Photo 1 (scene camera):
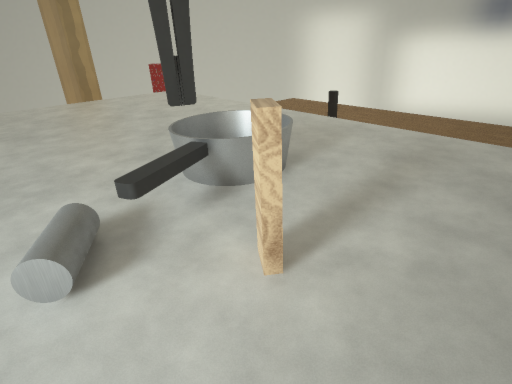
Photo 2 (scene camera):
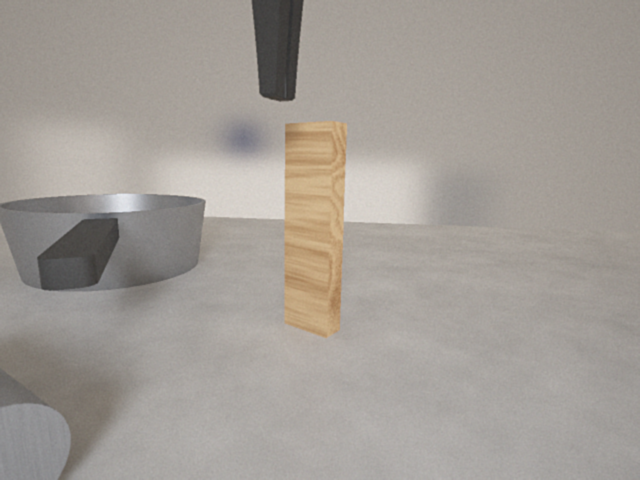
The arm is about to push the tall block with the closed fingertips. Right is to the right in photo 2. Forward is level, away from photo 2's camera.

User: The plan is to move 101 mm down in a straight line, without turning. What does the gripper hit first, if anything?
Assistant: The tall block
